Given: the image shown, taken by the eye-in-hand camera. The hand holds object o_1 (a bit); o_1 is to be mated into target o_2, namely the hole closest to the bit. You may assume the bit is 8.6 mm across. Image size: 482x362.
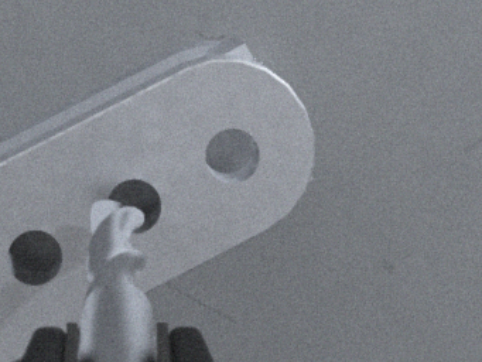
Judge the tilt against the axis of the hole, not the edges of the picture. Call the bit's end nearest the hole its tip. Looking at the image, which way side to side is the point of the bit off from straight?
Right
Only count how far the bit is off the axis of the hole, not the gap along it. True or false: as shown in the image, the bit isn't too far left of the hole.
False
